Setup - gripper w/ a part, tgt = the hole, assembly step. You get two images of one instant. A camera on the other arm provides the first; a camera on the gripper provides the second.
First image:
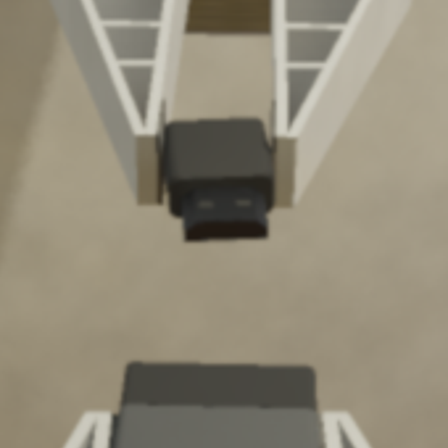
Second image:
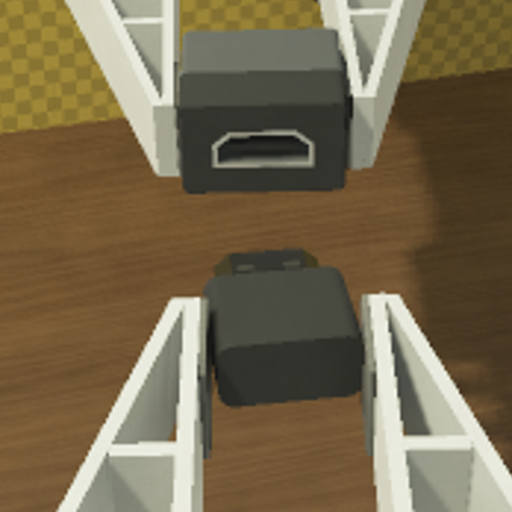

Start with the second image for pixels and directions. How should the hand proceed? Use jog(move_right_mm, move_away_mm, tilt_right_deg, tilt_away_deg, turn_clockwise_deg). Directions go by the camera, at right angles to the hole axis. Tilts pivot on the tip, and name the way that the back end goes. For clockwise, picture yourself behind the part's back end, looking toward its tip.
jog(0.0, 6.4, -6, 7, 0)
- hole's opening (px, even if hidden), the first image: (219, 409)
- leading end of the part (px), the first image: (226, 230)
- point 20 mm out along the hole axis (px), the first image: (223, 329)
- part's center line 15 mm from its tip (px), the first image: (219, 176)
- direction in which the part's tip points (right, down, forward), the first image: [0.08, 0.73, -0.68]
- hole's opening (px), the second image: (263, 149)
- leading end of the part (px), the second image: (265, 264)
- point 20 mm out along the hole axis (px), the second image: (264, 222)
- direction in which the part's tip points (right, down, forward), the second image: [-0.13, -0.53, 0.84]
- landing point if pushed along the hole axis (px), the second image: (262, 114)
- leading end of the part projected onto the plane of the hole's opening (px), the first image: (219, 373)

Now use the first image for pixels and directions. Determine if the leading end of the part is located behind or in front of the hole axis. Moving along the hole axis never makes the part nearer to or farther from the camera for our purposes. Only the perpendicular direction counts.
in front

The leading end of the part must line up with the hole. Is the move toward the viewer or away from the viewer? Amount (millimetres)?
6.4 mm away
